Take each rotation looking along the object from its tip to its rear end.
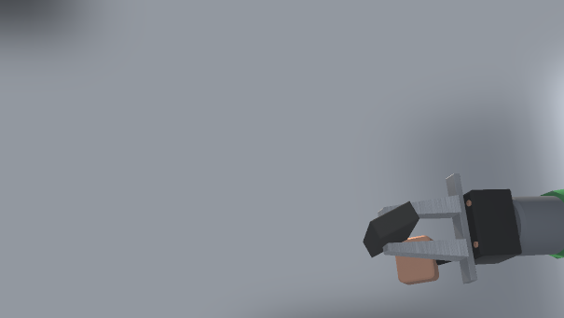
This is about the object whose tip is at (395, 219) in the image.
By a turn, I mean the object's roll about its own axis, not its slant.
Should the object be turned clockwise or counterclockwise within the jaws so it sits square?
Clockwise

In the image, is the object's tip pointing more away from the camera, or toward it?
Toward

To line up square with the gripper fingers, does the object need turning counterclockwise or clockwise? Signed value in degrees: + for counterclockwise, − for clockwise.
-21
